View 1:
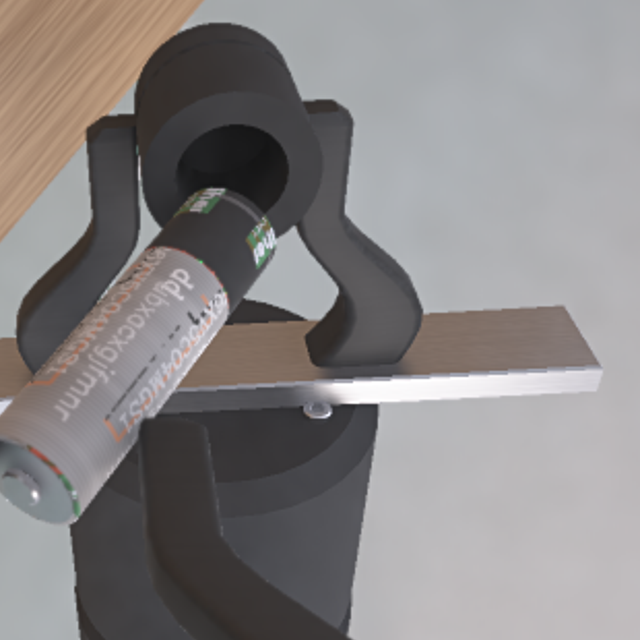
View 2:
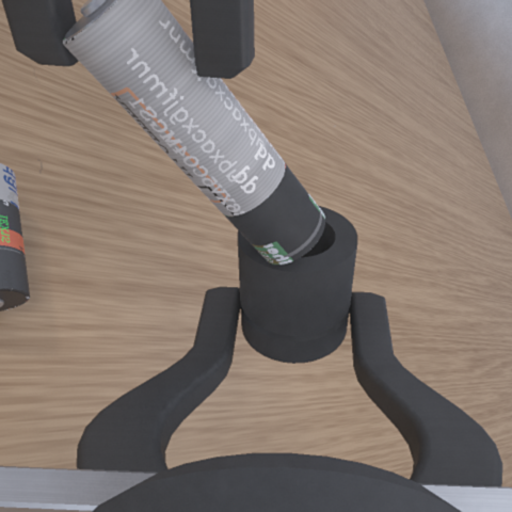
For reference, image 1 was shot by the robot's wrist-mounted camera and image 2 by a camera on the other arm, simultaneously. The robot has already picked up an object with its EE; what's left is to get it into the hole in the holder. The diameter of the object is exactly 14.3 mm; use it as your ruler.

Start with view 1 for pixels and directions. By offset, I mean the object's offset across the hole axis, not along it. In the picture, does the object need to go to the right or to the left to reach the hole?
It needs to go to the right.

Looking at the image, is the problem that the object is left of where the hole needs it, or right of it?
It's left of it.

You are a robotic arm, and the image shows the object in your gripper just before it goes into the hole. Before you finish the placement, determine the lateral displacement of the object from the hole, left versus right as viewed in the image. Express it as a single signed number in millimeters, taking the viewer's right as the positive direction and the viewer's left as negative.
-2.0 mm

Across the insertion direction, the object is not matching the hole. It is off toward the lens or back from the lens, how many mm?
Back from the lens, 5.9 mm.

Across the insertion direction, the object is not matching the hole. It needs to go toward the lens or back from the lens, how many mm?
Toward the lens, 5.9 mm.

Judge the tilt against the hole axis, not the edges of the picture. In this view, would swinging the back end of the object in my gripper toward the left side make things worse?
Yes
